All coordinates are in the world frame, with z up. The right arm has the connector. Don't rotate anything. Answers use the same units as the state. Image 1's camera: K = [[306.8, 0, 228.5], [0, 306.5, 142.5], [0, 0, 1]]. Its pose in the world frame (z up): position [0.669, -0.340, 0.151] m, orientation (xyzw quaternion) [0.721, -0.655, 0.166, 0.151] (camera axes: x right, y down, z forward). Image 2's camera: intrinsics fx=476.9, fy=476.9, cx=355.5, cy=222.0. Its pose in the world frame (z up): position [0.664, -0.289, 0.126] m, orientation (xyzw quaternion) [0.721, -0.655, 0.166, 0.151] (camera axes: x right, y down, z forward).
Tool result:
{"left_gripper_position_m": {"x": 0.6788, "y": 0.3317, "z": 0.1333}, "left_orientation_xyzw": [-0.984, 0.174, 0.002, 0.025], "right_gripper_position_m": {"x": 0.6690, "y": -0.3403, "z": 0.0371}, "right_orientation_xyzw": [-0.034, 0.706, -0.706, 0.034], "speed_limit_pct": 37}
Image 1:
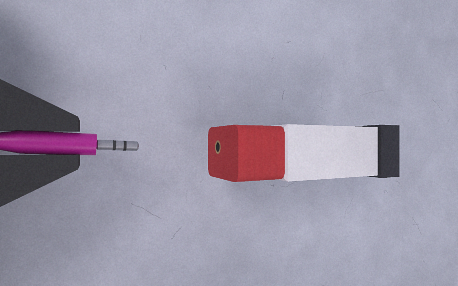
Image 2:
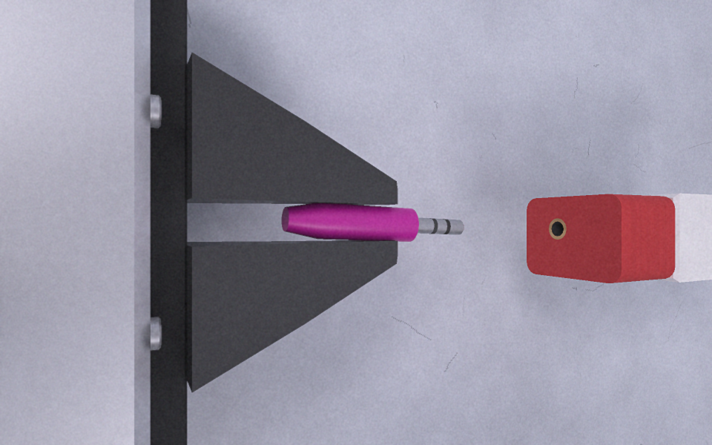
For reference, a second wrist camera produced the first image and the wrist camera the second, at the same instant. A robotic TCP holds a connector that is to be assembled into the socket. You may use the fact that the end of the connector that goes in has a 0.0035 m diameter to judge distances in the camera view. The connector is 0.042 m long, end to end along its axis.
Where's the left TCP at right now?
{"x": 0.6788, "y": 0.3317, "z": 0.1333}
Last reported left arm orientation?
[-0.984, 0.174, 0.002, 0.025]
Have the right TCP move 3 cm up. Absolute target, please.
{"x": 0.6690, "y": -0.3403, "z": 0.0671}
